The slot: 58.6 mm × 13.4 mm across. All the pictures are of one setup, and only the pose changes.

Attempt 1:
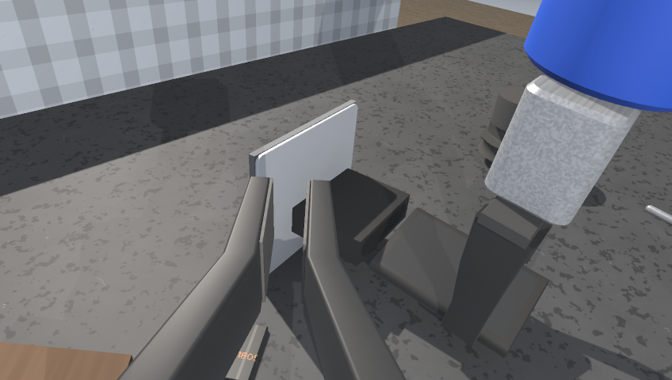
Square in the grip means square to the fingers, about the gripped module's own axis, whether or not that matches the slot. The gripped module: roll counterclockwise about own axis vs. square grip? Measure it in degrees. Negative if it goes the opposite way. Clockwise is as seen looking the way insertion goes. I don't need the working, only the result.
17
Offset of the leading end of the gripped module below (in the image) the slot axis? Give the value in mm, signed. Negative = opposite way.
2.7
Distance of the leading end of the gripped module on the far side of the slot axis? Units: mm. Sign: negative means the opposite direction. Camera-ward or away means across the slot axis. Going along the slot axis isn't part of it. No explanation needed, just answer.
-0.5
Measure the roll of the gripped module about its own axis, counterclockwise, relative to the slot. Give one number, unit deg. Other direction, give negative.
17
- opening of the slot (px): (385, 228)
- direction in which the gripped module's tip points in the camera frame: [-0.77, -0.45, 0.44]
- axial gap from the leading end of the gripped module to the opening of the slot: 8.2 mm

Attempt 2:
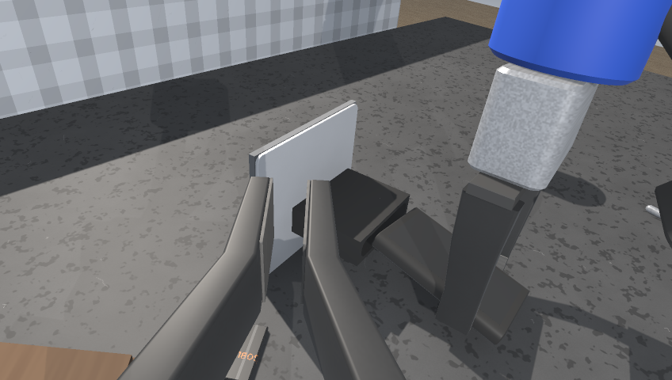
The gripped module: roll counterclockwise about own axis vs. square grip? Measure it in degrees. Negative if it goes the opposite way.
0
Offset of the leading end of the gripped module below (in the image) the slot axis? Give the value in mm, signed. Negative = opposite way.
-4.9
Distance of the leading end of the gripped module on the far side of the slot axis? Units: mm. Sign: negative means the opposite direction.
5.4
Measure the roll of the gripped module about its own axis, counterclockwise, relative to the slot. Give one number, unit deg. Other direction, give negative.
-8
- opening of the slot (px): (385, 228)
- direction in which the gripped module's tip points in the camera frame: [-0.74, -0.58, 0.35]
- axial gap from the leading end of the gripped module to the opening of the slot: 3.4 mm

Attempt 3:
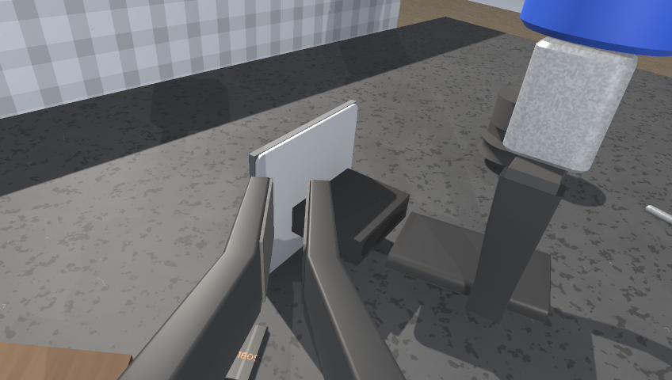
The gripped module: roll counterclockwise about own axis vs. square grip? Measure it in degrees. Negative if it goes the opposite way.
2
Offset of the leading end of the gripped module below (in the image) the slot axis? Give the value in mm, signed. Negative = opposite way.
1.6
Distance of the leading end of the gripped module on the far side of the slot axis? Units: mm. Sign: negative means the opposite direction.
-3.3
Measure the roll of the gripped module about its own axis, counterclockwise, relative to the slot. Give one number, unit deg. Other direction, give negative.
-3
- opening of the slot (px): (385, 228)
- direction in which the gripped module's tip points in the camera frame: [-0.91, -0.28, 0.29]
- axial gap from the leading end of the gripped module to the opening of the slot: 12.2 mm

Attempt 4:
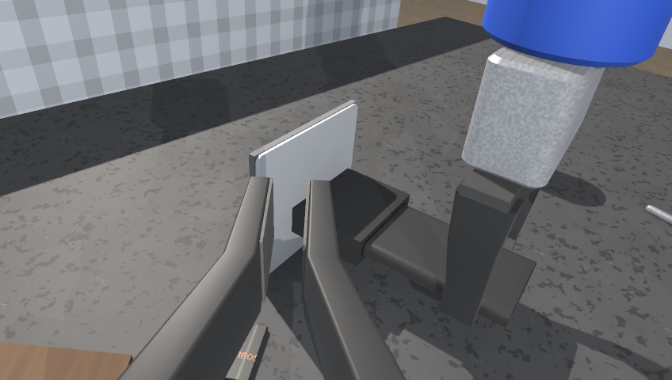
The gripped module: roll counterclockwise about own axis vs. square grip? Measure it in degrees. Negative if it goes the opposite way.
0
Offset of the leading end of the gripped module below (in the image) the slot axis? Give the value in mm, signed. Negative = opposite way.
0.0
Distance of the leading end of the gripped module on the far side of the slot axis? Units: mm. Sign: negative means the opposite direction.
0.0
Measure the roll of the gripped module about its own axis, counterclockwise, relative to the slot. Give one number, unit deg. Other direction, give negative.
0
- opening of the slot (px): (385, 228)
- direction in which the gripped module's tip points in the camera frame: [-0.82, -0.37, 0.43]
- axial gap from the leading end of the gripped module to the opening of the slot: 0.1 mm

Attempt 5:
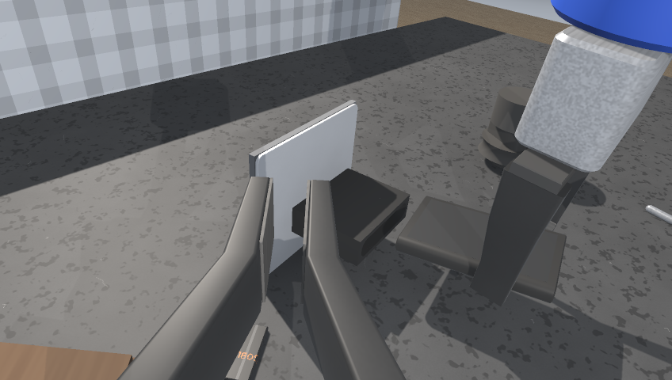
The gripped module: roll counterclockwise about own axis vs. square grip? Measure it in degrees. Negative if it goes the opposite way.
1
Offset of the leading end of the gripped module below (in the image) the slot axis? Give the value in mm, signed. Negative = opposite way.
-11.5
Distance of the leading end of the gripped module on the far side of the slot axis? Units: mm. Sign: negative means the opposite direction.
6.1
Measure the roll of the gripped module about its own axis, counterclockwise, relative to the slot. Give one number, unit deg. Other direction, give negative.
2
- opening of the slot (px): (385, 228)
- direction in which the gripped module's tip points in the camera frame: [-0.88, -0.26, 0.40]
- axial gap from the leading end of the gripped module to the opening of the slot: 12.6 mm

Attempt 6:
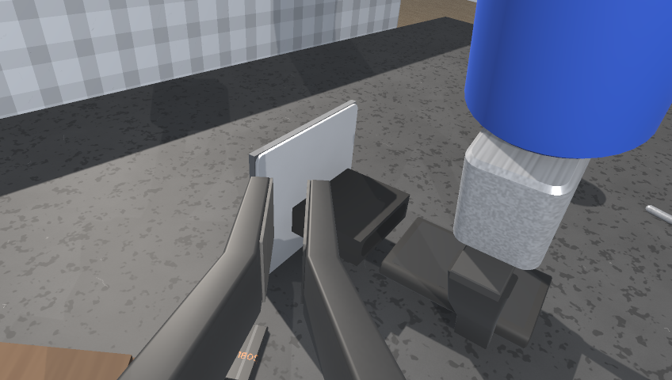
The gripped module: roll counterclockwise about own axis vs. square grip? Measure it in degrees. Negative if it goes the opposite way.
-12
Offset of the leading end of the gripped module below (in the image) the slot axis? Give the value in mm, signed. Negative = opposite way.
4.8
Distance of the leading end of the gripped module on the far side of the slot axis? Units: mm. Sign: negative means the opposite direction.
4.5
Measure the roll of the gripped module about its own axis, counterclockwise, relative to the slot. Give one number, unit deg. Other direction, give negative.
4
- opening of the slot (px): (385, 228)
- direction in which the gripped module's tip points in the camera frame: [-0.84, -0.38, 0.39]
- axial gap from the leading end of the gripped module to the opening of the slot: 11.9 mm

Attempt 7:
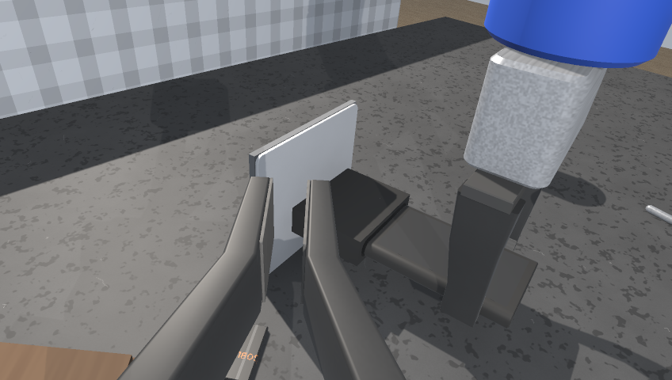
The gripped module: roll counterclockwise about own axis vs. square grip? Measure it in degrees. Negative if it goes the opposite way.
0
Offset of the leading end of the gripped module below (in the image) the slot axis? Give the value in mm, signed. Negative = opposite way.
0.0
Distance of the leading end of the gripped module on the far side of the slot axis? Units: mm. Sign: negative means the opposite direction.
0.0
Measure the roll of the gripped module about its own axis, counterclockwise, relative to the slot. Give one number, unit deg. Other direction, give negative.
0
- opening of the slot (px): (385, 228)
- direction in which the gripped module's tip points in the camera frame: [-0.82, -0.37, 0.43]
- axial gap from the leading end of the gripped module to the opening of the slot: 1.0 mm

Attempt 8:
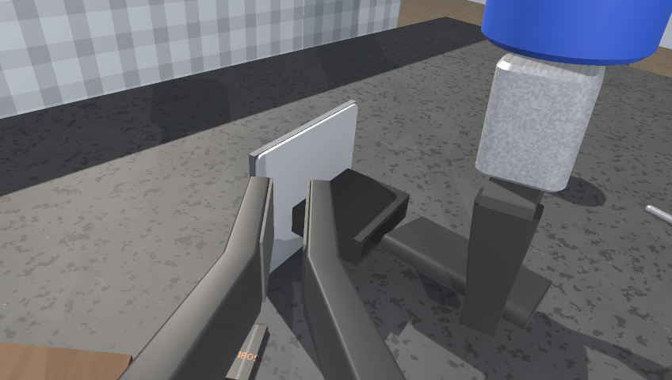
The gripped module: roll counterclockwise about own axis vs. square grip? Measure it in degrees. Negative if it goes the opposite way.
-15
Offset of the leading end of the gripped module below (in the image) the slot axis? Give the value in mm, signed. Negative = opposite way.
-3.0
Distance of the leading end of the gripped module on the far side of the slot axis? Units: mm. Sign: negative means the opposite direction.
3.2
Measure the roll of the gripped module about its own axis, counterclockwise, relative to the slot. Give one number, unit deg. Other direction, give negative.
-15
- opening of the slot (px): (385, 228)
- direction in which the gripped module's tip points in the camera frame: [-0.77, -0.41, 0.49]
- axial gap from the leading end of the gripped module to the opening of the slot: 10.2 mm
